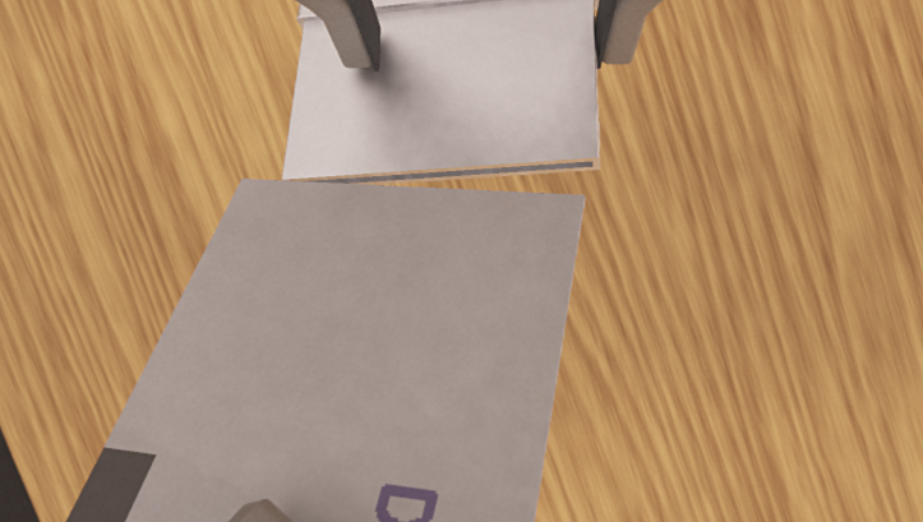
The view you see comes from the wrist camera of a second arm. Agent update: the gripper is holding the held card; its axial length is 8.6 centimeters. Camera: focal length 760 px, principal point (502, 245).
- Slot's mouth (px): (437, 174)
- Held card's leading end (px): (405, 187)
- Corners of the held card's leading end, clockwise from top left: (250, 178), (575, 193), (575, 197), (252, 182)
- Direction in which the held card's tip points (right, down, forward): [0.18, -0.79, 0.58]
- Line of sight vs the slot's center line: 62.6 deg
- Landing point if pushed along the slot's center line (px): (410, 119)
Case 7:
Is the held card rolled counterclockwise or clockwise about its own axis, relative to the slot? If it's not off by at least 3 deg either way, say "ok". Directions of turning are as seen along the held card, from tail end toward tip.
ok
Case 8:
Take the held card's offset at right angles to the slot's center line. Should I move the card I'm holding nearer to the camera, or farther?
I should move it farther.
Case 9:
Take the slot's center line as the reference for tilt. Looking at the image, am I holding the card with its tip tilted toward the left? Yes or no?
No
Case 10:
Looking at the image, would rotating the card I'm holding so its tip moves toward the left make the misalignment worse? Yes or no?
No
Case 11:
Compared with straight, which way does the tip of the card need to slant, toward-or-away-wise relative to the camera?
Toward the camera
